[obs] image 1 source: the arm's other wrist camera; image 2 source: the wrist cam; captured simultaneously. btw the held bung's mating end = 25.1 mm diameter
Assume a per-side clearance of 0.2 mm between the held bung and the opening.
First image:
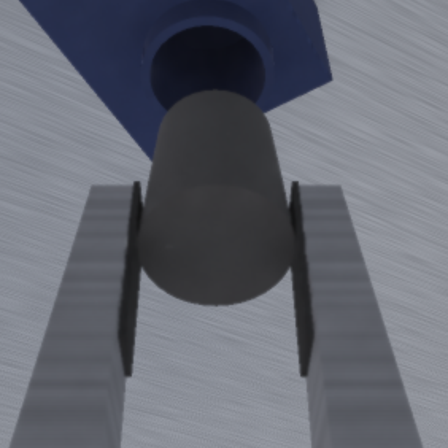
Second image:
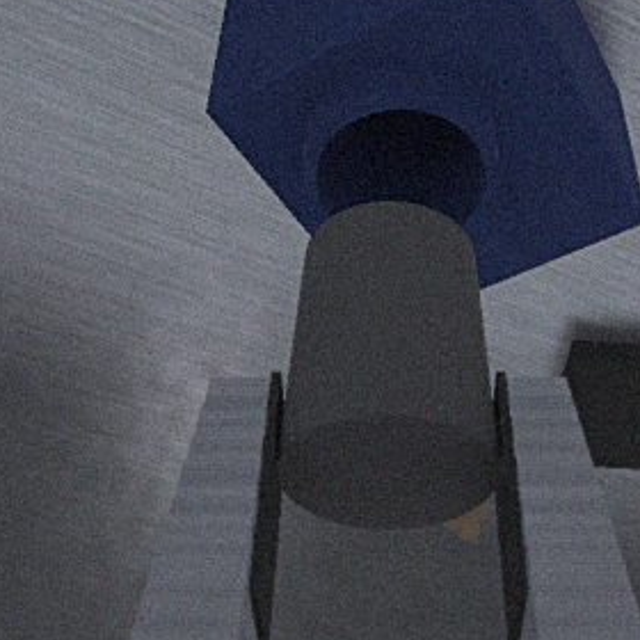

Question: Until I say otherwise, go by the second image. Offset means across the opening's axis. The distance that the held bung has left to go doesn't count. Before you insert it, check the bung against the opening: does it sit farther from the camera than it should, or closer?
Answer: Closer

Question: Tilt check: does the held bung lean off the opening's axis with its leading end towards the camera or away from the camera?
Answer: Towards

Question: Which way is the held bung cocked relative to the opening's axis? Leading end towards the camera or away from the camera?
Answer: Towards
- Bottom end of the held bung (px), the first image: (215, 141)
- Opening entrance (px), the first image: (207, 78)
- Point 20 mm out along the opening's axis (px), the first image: (207, 131)
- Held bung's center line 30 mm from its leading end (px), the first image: (216, 234)
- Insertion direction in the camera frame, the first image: [0.00, -0.69, 0.73]
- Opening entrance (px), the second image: (400, 182)
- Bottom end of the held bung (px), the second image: (389, 263)
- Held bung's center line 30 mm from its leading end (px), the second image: (388, 448)
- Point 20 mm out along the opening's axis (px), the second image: (401, 274)
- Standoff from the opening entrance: 20.1 mm
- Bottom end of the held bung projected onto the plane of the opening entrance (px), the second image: (390, 169)
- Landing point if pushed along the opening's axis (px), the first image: (214, 86)

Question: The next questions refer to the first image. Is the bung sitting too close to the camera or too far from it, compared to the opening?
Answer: Too far
